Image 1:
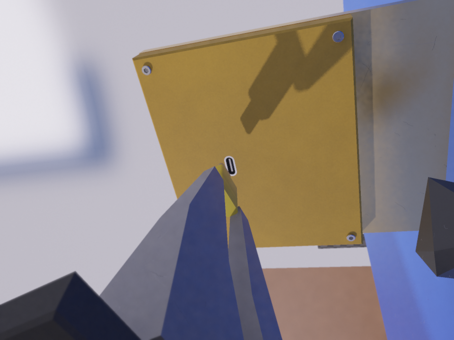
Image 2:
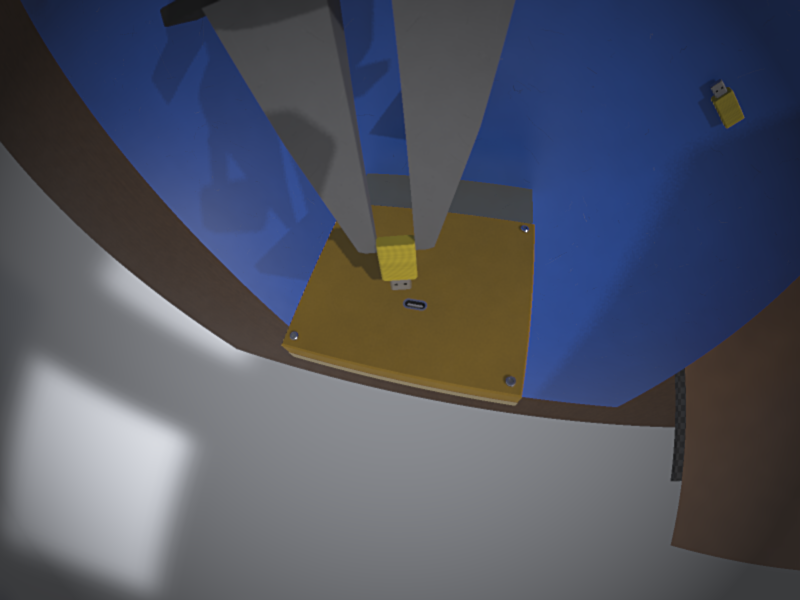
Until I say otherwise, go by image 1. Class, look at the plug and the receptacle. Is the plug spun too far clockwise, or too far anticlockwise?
anticlockwise
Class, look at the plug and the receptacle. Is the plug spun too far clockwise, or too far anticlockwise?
anticlockwise
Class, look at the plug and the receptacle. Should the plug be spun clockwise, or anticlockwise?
clockwise
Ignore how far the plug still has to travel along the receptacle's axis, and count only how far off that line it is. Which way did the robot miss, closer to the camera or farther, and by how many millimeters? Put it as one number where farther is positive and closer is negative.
-4 mm
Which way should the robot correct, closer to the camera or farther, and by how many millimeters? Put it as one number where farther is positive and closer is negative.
+4 mm
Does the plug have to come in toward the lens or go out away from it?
out
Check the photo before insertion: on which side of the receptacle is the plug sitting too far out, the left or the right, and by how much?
The left, 2 mm
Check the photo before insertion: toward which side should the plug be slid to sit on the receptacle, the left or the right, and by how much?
The right, 2 mm
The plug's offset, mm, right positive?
-2 mm
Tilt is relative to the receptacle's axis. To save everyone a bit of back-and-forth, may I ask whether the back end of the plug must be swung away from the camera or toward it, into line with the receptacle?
Away
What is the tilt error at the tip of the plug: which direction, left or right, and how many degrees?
Left, 9°
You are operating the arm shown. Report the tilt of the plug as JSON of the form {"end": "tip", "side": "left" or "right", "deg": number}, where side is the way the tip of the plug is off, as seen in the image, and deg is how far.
{"end": "tip", "side": "left", "deg": 9}
